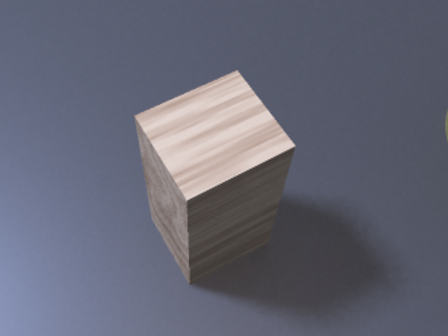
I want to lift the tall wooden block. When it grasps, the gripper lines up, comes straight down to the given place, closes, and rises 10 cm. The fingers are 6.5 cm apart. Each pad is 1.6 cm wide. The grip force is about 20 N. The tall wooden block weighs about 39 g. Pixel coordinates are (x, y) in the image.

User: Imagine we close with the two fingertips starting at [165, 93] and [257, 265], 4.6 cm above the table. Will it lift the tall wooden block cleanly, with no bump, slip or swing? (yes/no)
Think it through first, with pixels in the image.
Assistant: Way in: clear.
The fingers overlap it by 2.1 cm from their tips.
Width at the pads: 3.0 cm
Once gripped, the pads press on it head-on.
Weight: about 39 g
Center of mass: [211, 188], 0.2 cm horizontally from the middle of where it's gripped
The pads can hold that.
Answer: yes
